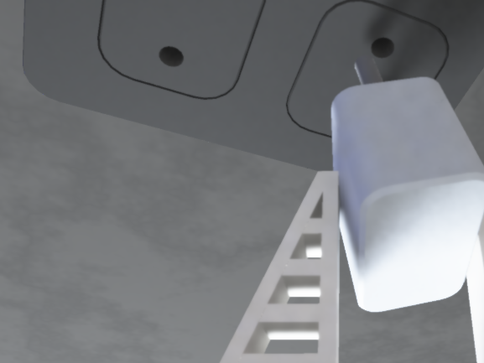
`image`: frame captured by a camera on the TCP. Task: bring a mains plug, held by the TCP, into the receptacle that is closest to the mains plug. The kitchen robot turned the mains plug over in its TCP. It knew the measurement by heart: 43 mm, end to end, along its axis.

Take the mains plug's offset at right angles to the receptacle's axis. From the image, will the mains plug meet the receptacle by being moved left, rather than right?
No

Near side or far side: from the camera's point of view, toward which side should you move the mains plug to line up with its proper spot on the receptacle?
Near side

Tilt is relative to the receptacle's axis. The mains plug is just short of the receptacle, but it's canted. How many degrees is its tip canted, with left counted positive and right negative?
+9°

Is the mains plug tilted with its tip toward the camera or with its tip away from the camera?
It's tilted 4° with its tip toward the camera.

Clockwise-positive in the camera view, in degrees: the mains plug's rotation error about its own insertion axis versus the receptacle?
-24°

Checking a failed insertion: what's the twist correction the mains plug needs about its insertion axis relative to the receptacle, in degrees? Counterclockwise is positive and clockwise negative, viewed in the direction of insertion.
-24°

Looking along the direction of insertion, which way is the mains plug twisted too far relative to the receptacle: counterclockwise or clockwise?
counterclockwise
